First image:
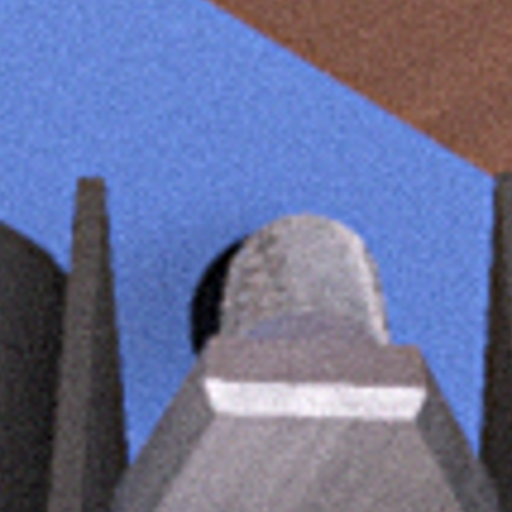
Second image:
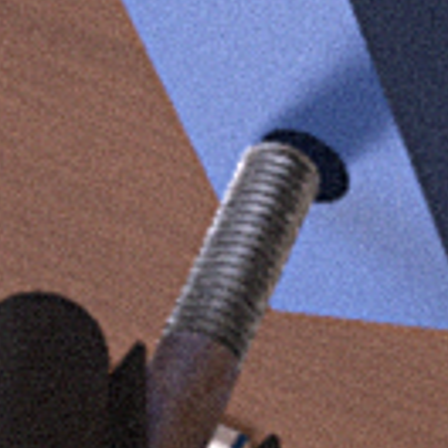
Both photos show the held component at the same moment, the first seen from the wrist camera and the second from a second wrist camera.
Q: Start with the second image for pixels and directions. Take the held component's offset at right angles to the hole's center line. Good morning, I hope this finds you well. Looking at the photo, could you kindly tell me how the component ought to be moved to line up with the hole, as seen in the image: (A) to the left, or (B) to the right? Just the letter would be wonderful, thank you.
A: B
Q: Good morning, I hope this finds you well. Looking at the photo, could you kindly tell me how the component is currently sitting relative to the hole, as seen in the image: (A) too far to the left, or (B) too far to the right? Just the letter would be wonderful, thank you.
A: A
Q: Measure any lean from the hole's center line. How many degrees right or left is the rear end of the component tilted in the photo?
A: 7° right.
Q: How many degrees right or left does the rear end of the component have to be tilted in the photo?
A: 7° left.
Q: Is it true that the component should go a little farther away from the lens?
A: No
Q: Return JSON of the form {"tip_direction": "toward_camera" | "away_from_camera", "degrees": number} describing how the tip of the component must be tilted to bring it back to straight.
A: {"tip_direction": "toward_camera", "degrees": 4}
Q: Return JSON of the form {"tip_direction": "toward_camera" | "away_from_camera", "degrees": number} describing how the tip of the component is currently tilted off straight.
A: {"tip_direction": "away_from_camera", "degrees": 4}
